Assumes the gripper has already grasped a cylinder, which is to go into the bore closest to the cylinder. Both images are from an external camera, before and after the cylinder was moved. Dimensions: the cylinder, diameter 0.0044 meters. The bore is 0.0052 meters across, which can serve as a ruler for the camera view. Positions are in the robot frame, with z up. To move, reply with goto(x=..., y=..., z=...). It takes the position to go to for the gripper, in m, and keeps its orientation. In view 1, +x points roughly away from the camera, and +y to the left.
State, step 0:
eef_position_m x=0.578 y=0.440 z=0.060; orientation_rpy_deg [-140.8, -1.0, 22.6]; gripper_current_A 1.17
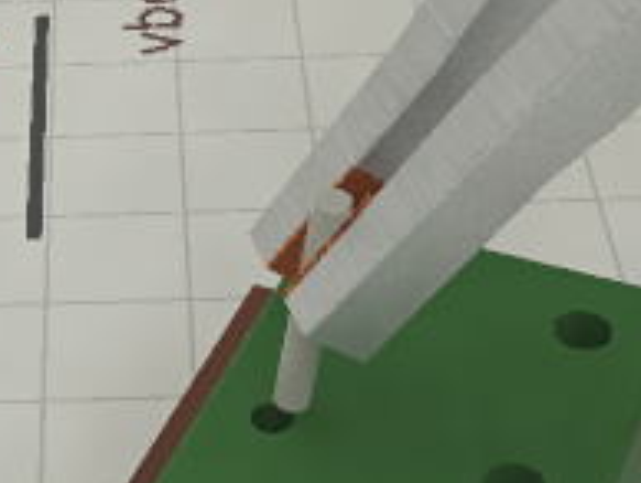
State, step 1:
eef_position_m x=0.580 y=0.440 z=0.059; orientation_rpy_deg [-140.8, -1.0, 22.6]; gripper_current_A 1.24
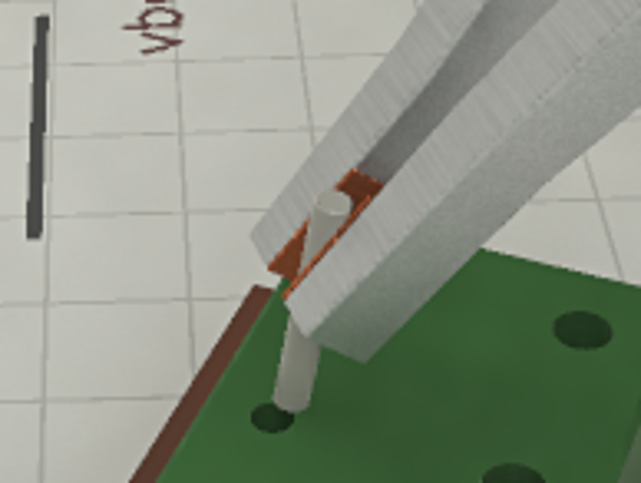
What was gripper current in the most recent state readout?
1.24 A
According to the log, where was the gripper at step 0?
x=0.578 y=0.440 z=0.060
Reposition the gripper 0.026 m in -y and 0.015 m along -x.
goto(x=0.565, y=0.414, z=0.059)
